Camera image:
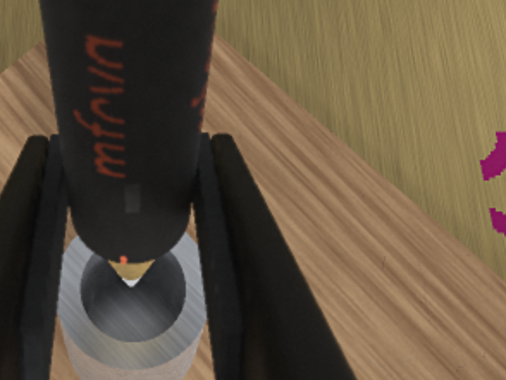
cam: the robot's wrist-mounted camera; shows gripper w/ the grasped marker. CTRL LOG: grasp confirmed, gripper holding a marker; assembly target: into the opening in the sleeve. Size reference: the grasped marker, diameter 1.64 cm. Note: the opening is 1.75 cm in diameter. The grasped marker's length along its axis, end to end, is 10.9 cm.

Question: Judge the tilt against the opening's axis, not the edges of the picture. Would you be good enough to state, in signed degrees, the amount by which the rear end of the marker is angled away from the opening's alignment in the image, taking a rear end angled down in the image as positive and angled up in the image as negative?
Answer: -3°
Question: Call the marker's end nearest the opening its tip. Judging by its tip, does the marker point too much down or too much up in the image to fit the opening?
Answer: down
